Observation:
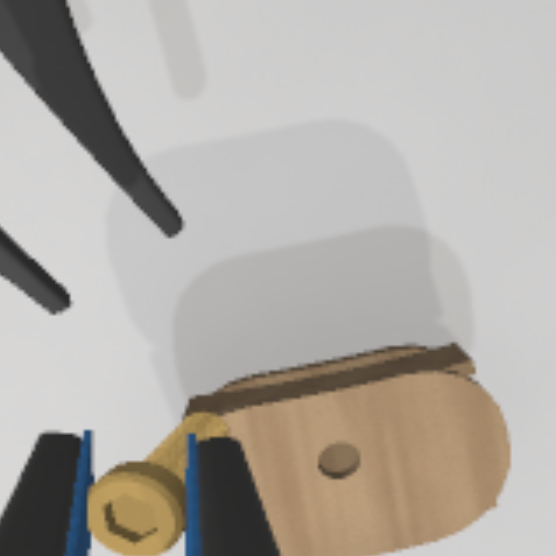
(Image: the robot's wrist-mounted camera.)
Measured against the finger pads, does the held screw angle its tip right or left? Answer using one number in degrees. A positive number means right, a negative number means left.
17
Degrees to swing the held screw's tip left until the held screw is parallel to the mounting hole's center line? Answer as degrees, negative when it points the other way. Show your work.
Tip at (205, 432)
30 mm back along its center line: (146, 500)
If it were straight, that would be at (188, 503)
The difference has a component of 42.1 px left
At about 8.14 px/mm, that's 42.1 / 8.14 = 5.2 mm
Its rear end leans asin(5.2 / 30) = 10° that way, so its tip points right
Final answer: 10
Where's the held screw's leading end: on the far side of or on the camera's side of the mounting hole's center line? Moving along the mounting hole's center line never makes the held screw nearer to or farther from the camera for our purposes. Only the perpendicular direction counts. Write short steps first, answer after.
Tip at (205, 432), mounting hole at (339, 460)
Gap along the axis ≈ 30.4 mm
Pushed straight in, it lands at (217, 384)
Its miss has a component of 83.8 px towards the camera
Scale that way ≈ 4.56 px/mm
Offset = 83.8 / 4.56 = 18.4 mm
Final answer: Camera's side
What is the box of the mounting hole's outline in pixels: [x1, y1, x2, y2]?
[317, 442, 360, 478]
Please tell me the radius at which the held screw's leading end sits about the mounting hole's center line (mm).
29.1
